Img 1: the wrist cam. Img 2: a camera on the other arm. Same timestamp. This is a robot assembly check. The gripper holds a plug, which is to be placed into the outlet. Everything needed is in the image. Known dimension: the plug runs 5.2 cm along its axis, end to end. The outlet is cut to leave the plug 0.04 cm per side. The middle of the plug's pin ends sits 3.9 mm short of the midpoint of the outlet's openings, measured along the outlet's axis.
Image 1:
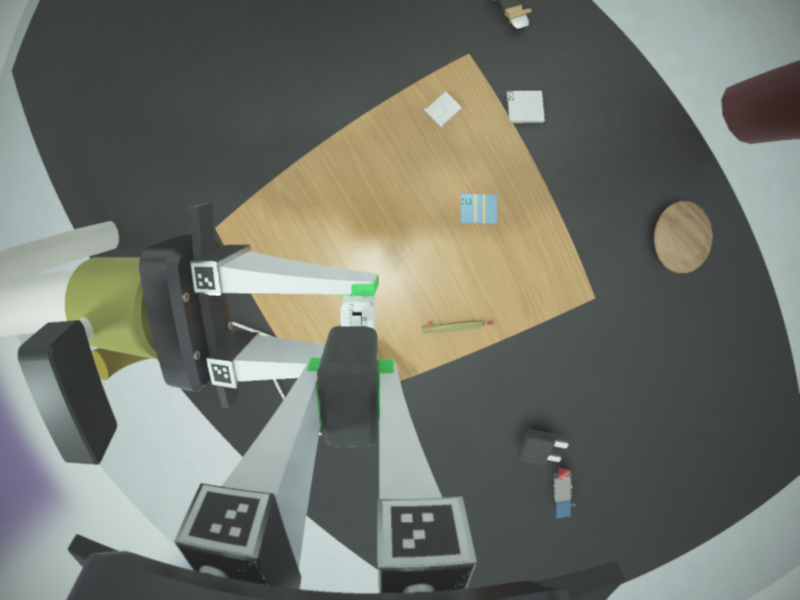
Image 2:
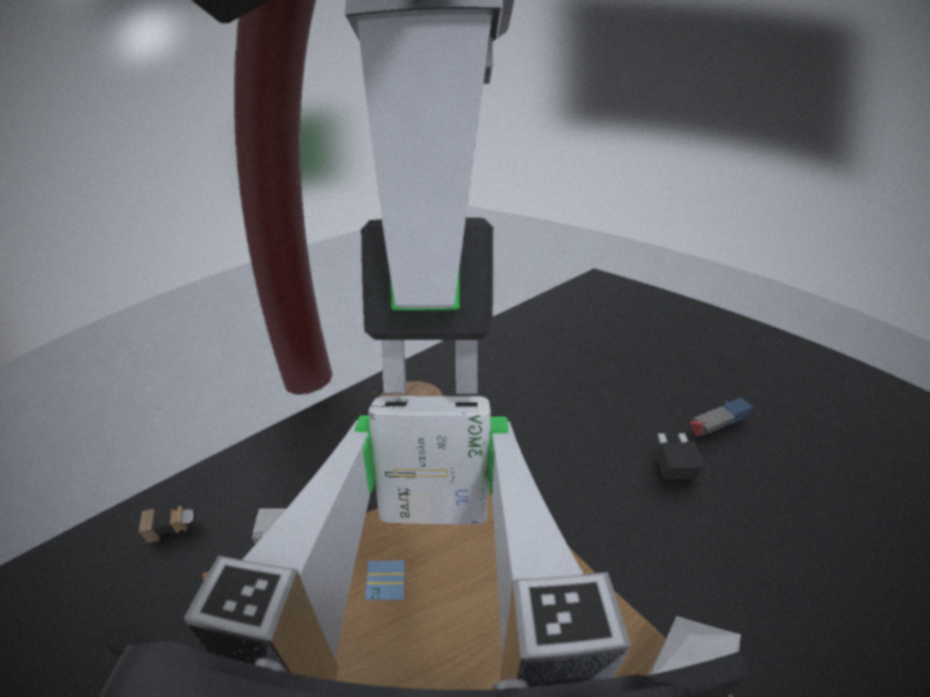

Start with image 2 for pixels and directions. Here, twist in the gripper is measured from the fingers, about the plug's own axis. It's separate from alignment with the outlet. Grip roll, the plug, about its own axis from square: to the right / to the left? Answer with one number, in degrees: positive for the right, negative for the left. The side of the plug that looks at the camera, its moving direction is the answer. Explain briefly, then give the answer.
Across its tip, its midline runs from [385, 392] to [476, 392]
Square in the fingers, that would run from [385, 392] to [476, 392]
So it's rolled about 0°
=> 0
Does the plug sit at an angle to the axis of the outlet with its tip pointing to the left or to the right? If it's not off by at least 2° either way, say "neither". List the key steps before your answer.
Tip at [430, 392]
20 mm back along its center line: [429, 328]
If it were straight, that would be at [429, 328]
The difference has a component of 0.0 px to the left
At about 3.39 px/mm, that's 0.0 / 3.39 = 0.0 mm
Its back end leans asin(0.0 / 20) = 0° that way
=> neither
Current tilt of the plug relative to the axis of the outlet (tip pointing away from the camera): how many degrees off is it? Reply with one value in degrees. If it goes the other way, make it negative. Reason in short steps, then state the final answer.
If it were straight, the plug would be seen about 70° from end-on
It's seen about 70° from end-on
Its back end leans 70 - 70 = 0°
=> 0
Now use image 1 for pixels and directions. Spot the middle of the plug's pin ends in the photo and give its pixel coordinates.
[356, 343]
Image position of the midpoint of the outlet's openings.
[357, 339]
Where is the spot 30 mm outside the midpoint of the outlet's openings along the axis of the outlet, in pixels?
[352, 373]
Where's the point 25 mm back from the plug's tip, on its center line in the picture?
[353, 371]
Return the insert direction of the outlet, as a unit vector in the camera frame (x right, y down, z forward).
[-0.04, -0.35, 0.94]
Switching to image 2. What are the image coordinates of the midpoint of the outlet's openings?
[430, 404]
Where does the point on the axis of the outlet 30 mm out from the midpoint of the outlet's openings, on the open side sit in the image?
[428, 308]
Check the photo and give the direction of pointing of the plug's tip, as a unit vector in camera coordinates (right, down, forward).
[0.00, 0.97, 0.24]
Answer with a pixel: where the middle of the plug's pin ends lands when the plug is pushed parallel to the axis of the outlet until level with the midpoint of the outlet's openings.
[430, 404]
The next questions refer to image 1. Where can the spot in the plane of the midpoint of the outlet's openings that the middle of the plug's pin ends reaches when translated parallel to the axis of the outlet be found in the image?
[357, 339]
